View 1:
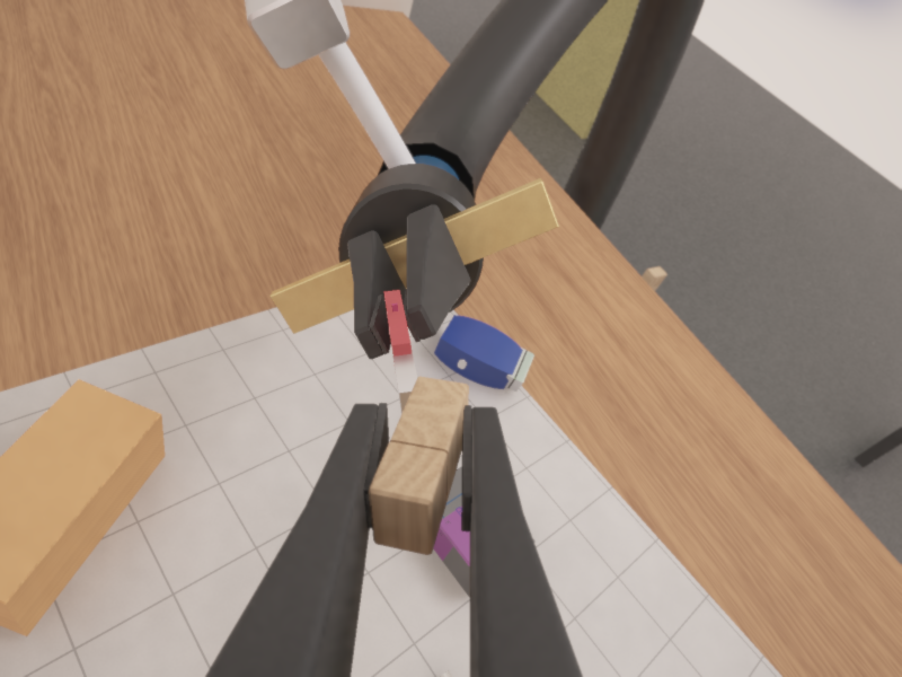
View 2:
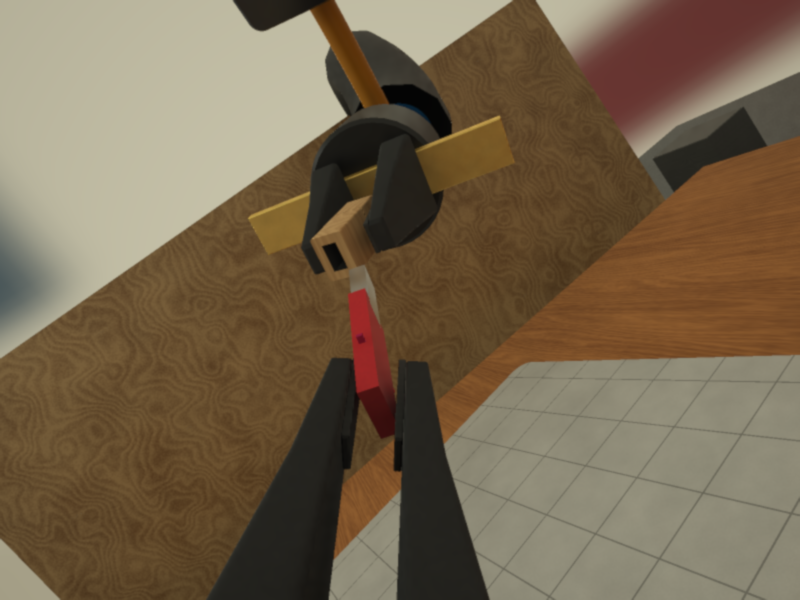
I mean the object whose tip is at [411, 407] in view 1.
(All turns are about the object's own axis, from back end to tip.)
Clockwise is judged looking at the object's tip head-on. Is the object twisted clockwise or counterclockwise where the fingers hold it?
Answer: Clockwise
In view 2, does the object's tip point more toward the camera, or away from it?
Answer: Away
